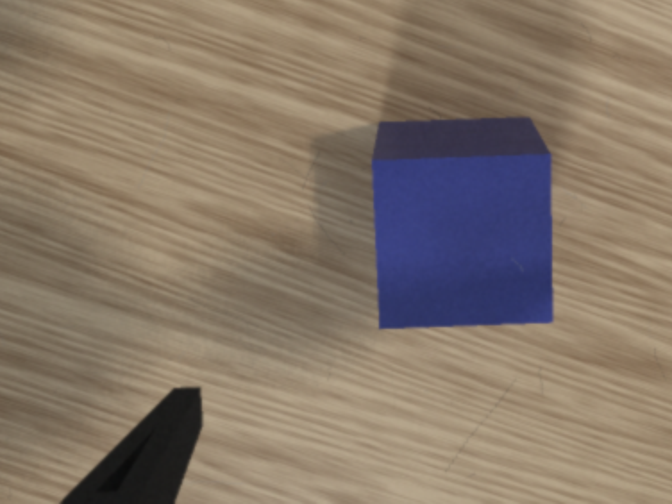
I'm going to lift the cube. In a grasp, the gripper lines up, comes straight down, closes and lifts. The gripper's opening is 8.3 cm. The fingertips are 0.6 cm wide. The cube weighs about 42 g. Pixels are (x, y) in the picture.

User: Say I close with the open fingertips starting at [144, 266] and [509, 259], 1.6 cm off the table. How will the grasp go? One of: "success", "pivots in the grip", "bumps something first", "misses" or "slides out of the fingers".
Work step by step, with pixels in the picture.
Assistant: Way in: a finger hits the cube at [519, 307].
Answer: bumps something first
